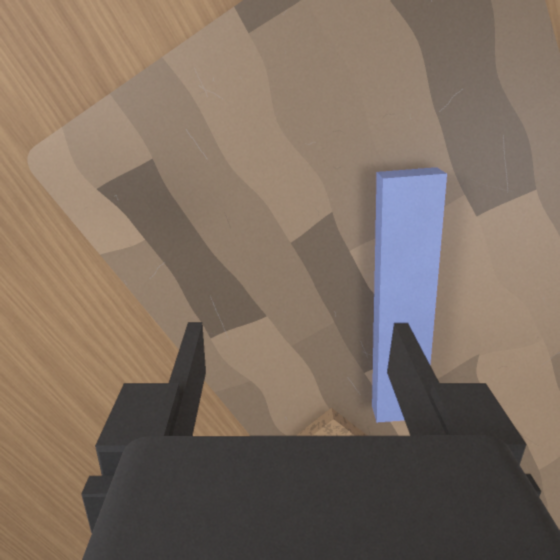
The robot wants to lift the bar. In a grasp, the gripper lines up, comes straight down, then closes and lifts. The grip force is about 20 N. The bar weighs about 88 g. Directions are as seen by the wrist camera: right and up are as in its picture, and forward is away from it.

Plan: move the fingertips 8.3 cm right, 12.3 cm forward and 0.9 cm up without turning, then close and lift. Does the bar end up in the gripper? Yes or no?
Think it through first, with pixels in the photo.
Open fingertips: (365, 304) and (472, 305)
Their height above the table: 0.6 cm
Way in: clear.
The fingers overlap it by 1.0 cm from their tips.
Width at the pads: 3.4 cm
Once gripped, the pads press on it head-on.
Weight: about 88 g
Center of mass: (403, 308), 0.2 cm horizontally from the middle of where it's gripped
The pads can hold that.
Answer: Yes

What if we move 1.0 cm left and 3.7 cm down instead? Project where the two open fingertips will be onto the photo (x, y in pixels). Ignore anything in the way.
(176, 445) and (361, 445)

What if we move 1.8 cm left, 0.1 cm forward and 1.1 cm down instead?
(158, 376) and (342, 376)

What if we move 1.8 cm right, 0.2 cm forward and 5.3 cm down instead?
(254, 487) and (436, 486)

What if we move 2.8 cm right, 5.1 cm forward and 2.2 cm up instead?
(280, 285) and (422, 285)
